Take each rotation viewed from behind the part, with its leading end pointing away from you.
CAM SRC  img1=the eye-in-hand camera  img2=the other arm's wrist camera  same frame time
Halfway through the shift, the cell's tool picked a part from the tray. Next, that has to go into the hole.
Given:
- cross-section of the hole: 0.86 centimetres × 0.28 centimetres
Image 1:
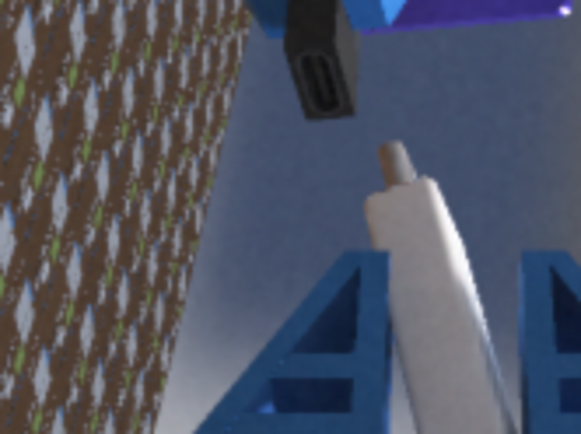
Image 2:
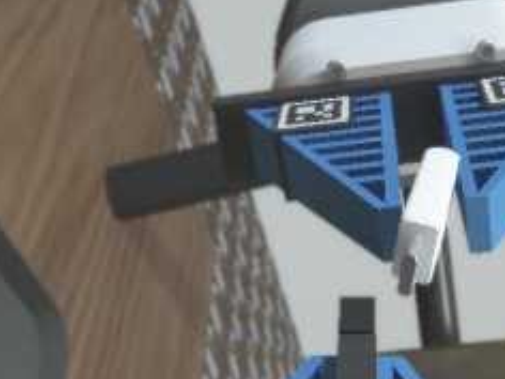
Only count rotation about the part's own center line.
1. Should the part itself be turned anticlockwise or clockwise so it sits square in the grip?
clockwise
